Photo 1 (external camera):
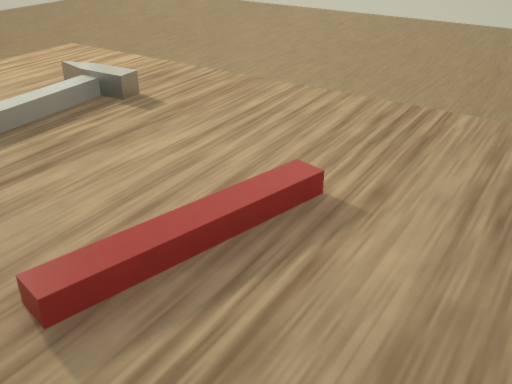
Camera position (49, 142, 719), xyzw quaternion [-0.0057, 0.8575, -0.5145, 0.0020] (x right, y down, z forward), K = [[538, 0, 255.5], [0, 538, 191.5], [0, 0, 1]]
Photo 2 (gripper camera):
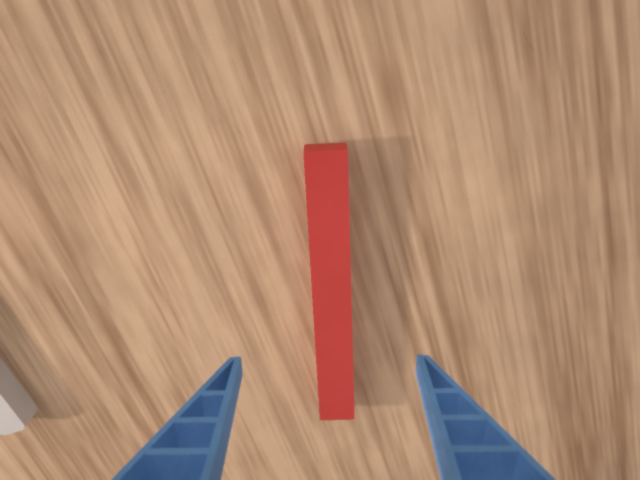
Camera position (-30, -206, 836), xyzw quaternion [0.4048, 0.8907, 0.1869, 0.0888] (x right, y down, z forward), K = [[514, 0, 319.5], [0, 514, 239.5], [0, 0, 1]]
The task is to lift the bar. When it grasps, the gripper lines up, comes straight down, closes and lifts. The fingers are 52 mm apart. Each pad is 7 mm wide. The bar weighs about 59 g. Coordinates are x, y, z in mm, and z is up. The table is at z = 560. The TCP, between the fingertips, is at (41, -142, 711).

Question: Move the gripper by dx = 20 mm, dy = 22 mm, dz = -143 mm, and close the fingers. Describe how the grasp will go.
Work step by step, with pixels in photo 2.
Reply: Open fingertips: (286, 252) and (377, 250)
Their height above the table: 8 mm
Way in: clear.
The fingers overlap it by 8 mm from their tips.
Width at the pads: 22 mm
Once gripped, the pads press on it head-on.
Weight: about 59 g
Center of mass: (331, 294), 28 mm horizontally from the middle of where it's gripped
The pads can hold that.
Answer: It's held firmly, and lifts cleanly.

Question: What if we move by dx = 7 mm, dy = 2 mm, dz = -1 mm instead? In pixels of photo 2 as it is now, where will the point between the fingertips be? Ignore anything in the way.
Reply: (320, 379)

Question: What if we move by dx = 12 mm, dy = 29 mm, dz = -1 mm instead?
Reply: (370, 434)
